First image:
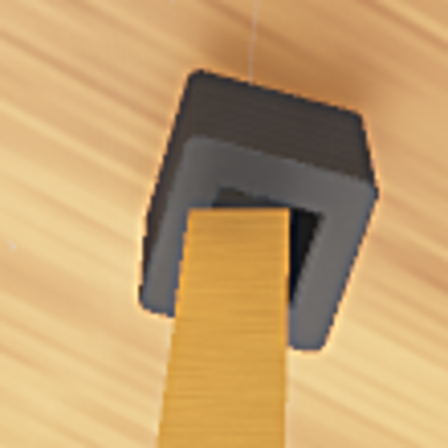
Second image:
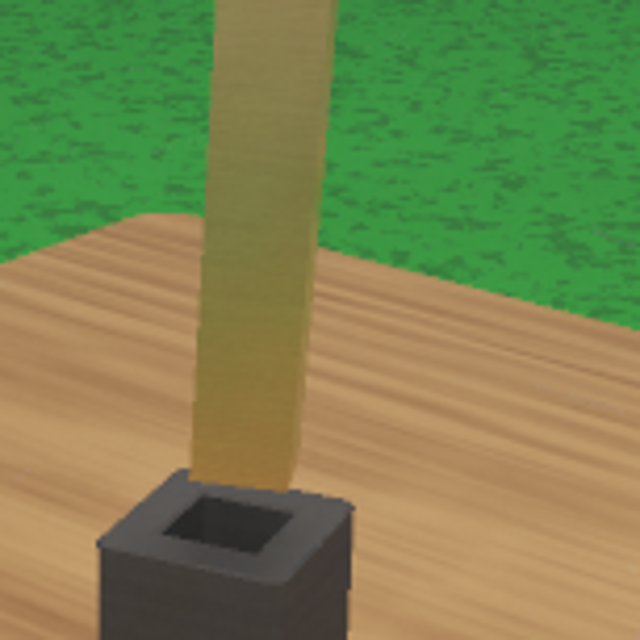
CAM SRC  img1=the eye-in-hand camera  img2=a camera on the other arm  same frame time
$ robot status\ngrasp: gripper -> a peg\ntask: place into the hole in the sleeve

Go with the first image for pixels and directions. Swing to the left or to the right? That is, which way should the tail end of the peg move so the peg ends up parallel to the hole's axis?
Right
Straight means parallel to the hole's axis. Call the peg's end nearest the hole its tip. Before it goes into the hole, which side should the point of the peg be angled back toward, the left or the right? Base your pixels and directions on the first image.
It should be angled back toward the left.
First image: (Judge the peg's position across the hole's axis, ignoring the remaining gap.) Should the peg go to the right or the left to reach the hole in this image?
The right
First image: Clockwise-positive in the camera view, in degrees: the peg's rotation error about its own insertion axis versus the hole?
-16°
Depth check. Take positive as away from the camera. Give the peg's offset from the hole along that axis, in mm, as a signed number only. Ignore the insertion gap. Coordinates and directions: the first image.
-3.7
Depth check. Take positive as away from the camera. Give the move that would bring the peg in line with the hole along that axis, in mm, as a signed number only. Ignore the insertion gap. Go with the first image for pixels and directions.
+3.7
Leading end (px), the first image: [238, 254]
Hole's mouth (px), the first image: [256, 248]
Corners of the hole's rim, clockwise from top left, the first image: [222, 190], [321, 216], [290, 305], [193, 280]
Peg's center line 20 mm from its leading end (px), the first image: [233, 327]
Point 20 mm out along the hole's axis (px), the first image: [260, 318]
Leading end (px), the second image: [245, 465]
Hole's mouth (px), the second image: [228, 520]
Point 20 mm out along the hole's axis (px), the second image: [230, 375]
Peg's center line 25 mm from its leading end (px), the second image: [259, 274]
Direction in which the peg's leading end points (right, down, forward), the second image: [-0.05, 0.87, 0.49]
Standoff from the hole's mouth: 9.6 mm
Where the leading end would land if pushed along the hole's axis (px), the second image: [243, 534]
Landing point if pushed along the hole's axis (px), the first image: [237, 223]
